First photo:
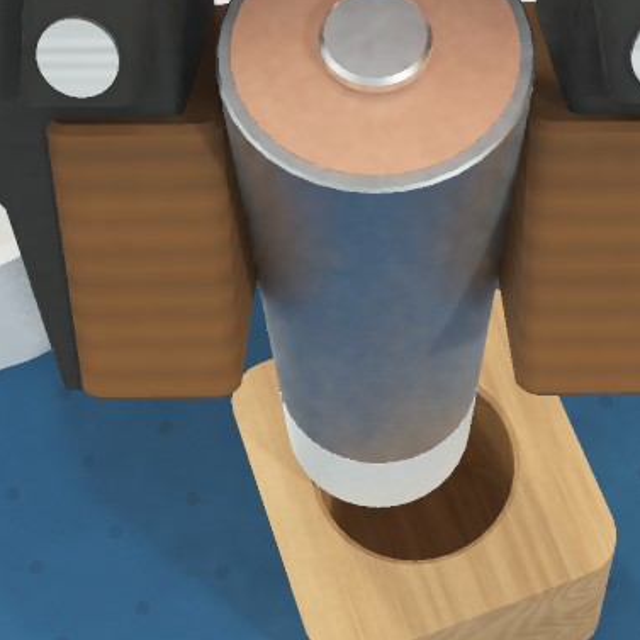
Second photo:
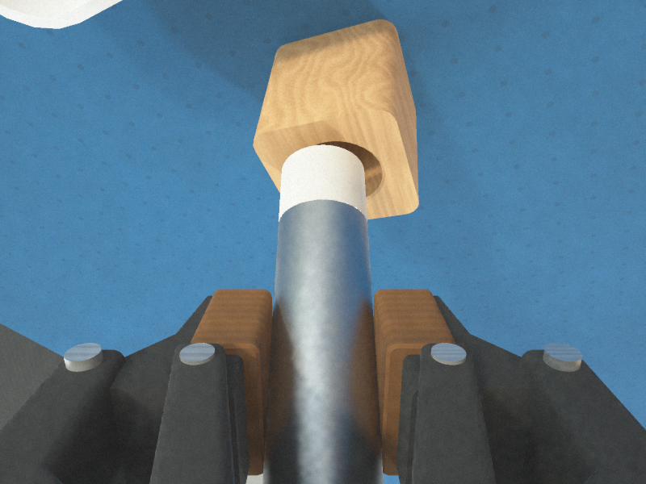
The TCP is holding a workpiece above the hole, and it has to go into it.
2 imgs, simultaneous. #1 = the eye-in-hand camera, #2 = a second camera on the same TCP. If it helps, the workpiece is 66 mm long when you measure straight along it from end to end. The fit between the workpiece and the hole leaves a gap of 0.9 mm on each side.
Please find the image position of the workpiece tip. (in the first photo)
[378, 420]

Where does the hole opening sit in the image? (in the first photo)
[415, 462]

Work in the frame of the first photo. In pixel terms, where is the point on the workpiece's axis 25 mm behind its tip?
[378, 322]

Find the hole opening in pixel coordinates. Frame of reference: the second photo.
[338, 176]

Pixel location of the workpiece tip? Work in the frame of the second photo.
[323, 173]

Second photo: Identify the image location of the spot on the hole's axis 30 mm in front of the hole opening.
[327, 287]

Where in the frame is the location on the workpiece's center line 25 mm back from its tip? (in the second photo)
[323, 270]

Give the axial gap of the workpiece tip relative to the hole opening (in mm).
2.9

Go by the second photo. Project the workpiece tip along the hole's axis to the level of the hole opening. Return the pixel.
[324, 163]

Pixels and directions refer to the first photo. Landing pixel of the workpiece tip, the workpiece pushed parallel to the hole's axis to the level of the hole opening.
[381, 430]

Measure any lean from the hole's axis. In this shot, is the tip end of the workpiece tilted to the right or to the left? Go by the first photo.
It's tilted to the left.

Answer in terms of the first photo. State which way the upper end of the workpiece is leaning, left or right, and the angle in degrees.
Right, 4.6 degrees

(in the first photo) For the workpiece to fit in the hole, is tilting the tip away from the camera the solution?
No

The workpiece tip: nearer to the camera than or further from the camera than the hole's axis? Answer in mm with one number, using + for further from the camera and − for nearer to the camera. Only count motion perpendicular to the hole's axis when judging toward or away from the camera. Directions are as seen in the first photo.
4.2

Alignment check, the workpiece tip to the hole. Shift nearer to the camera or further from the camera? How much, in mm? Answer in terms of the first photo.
4.2 mm nearer

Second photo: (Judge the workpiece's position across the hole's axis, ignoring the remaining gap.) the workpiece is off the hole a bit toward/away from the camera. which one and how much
toward, 3.4 mm

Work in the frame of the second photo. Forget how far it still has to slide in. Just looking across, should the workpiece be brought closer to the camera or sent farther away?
farther away

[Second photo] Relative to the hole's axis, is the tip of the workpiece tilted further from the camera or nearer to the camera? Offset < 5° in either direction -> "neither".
neither

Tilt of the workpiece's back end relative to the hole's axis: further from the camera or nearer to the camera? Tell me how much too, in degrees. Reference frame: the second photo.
2.2° further
